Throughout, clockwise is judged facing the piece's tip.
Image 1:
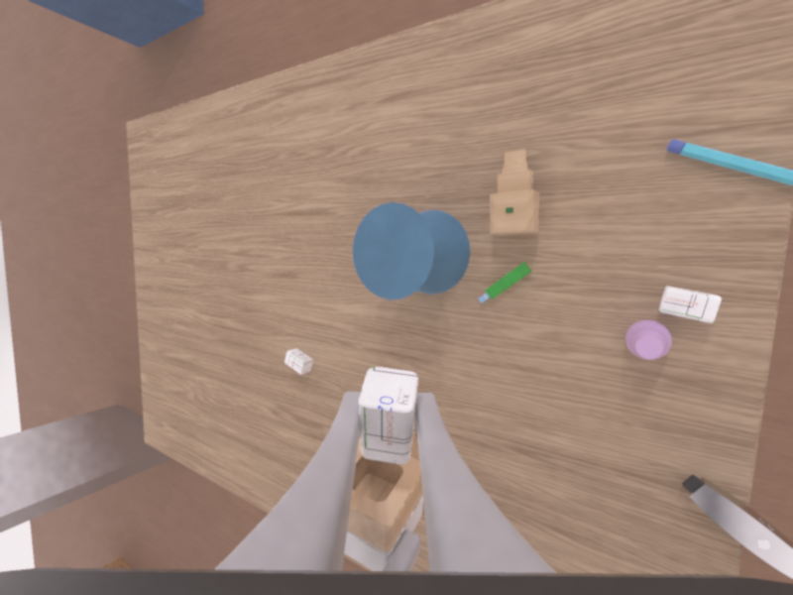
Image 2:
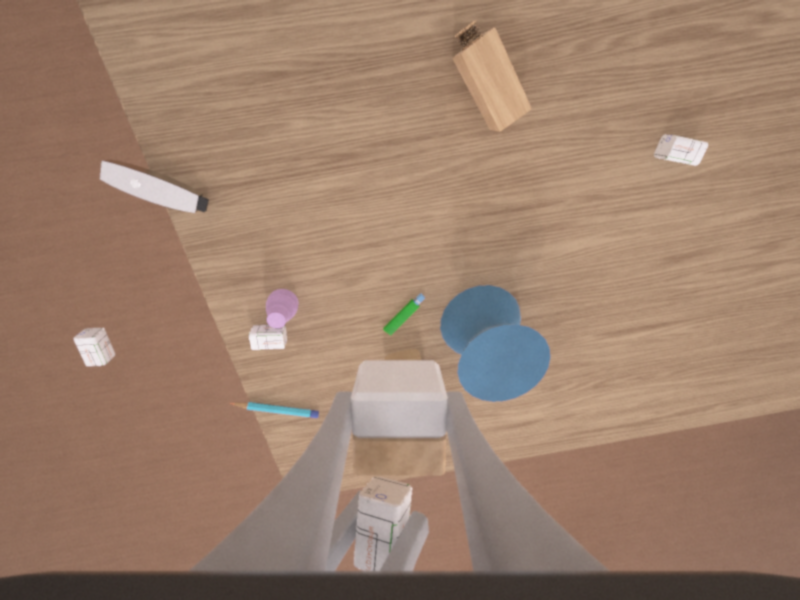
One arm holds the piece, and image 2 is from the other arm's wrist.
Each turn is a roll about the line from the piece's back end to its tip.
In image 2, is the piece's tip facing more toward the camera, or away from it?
Toward

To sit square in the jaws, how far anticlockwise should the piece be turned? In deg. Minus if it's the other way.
-9

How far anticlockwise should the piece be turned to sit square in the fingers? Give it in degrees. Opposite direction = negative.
-9
